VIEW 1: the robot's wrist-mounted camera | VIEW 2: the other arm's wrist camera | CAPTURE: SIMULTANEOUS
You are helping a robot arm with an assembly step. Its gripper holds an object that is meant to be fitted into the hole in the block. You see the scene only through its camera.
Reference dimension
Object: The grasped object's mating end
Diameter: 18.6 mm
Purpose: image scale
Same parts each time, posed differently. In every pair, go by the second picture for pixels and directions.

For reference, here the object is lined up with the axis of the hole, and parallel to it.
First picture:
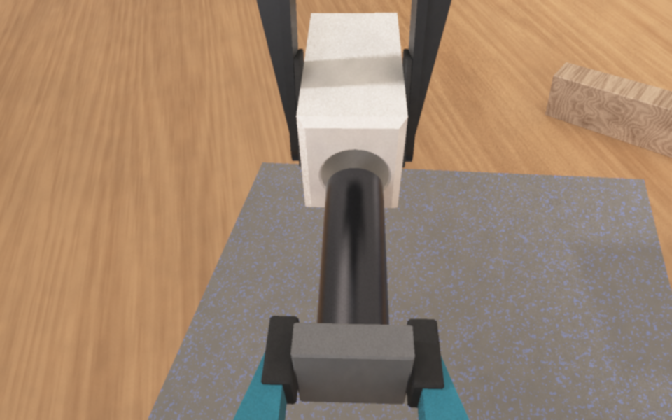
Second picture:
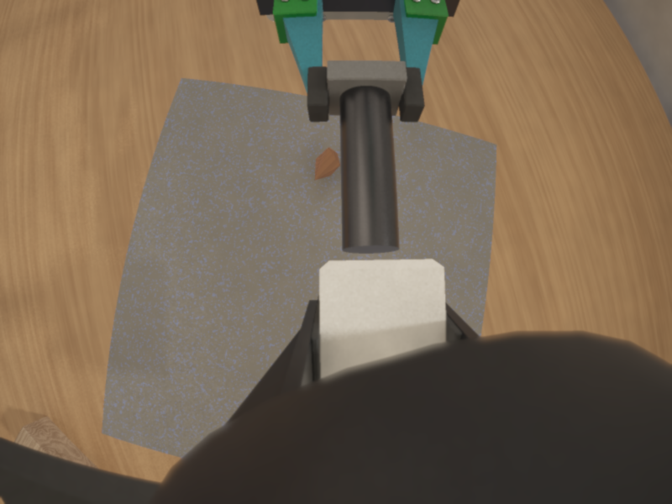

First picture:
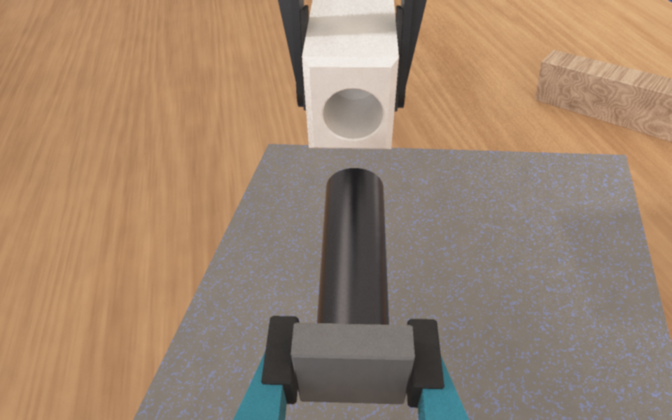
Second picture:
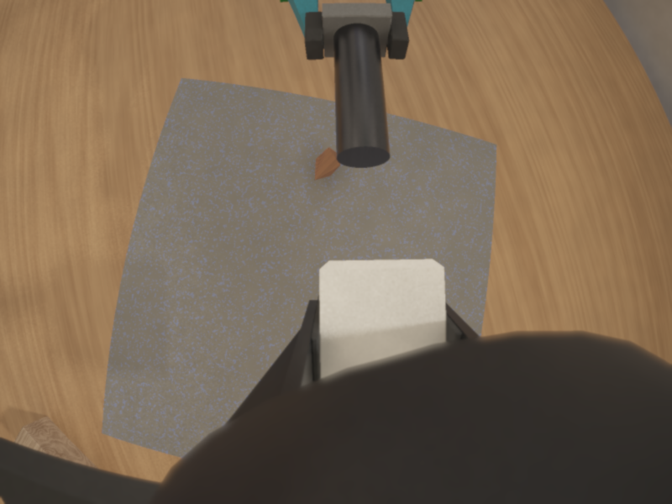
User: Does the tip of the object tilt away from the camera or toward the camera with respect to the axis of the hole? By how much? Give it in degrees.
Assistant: toward, 2 degrees
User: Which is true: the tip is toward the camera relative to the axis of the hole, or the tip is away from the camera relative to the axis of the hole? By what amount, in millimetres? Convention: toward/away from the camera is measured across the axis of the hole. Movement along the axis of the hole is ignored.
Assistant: away, 1.3 mm
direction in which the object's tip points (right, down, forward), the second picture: [0.02, 0.99, -0.17]
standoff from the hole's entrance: 38.0 mm
